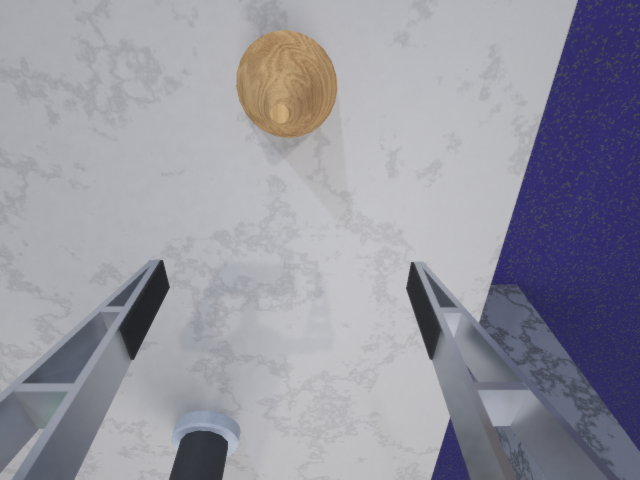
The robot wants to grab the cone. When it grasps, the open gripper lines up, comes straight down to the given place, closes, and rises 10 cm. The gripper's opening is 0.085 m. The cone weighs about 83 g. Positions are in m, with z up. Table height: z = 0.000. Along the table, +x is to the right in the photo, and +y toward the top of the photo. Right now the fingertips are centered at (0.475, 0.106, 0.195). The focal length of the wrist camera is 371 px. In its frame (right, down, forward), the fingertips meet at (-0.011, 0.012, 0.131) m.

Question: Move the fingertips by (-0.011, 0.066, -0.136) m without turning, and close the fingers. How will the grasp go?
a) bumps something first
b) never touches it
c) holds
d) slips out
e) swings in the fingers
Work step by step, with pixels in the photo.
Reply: Open fingertips: (200, 32) and (351, 36)
Their height above the table: 0.059 m
Way in: clear.
Between the pads: nothing. They close 0.019 m to the side of it.
Answer: b

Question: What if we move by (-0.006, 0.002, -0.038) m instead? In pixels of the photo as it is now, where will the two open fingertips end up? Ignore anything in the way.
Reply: (181, 216) and (376, 218)

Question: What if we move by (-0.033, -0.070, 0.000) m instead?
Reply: (128, 399) and (317, 398)

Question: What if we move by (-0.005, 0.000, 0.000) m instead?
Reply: (153, 274) and (394, 275)

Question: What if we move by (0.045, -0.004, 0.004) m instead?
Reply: (296, 290) and (536, 291)
